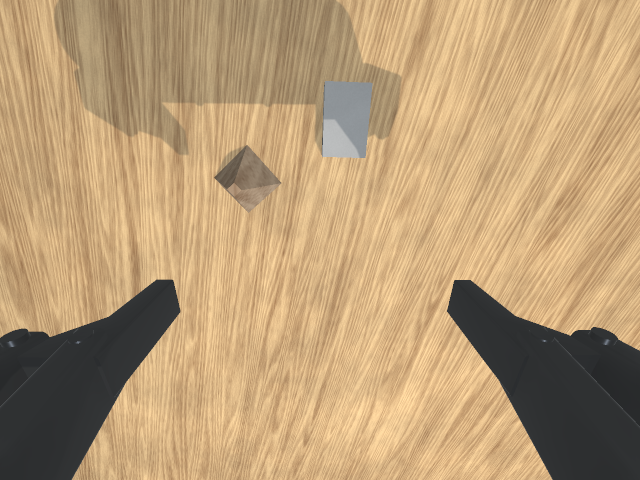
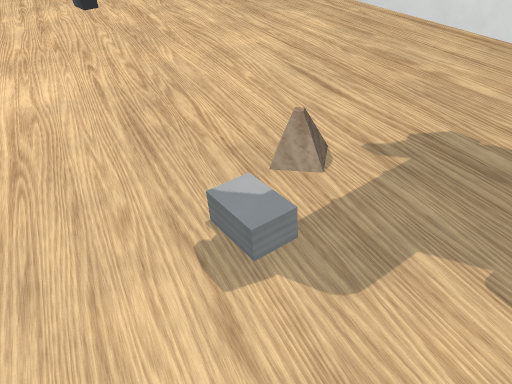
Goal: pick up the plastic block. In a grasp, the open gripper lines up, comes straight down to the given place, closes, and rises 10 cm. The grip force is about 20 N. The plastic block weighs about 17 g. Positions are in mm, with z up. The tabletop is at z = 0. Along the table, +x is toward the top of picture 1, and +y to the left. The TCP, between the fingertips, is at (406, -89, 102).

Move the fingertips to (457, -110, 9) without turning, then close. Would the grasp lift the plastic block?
Yes

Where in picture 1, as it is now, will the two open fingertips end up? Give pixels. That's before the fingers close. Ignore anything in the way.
(270, 138) and (427, 139)

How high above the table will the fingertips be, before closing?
9 mm
